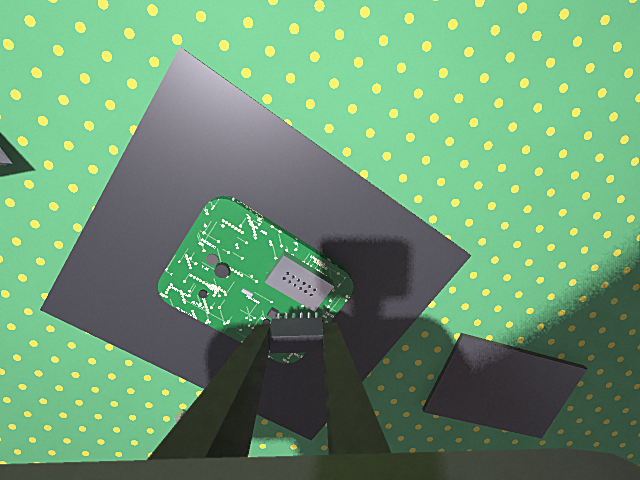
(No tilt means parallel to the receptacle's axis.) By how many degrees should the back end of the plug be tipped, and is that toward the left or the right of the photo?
3°, toward the right.
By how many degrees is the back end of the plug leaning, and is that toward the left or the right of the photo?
3°, toward the left.
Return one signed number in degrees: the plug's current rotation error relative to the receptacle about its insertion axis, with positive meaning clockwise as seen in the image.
-36
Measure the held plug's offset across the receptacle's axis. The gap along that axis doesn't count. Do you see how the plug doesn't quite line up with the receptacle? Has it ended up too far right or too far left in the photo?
It's ended up too far left.
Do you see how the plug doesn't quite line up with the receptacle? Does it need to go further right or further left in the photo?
It needs to go further right.
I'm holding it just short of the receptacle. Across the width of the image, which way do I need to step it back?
To the right.
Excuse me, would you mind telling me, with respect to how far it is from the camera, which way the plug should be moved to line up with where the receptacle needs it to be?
Nearer the camera
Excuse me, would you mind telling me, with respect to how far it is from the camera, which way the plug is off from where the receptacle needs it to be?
Too far from the camera
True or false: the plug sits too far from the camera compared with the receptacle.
True
